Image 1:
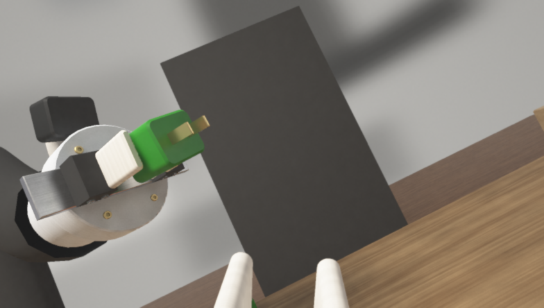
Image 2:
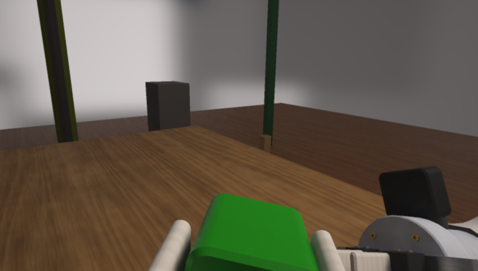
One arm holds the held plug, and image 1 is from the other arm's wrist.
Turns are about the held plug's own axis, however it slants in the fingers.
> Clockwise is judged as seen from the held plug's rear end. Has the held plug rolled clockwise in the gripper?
yes

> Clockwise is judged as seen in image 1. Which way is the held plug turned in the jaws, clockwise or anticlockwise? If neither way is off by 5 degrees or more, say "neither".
anticlockwise

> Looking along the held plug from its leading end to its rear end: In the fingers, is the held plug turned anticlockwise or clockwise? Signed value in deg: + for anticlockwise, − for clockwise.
9.1

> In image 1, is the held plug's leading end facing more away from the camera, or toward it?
toward

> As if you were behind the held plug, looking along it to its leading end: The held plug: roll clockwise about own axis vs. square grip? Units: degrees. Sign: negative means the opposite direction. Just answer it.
9.1
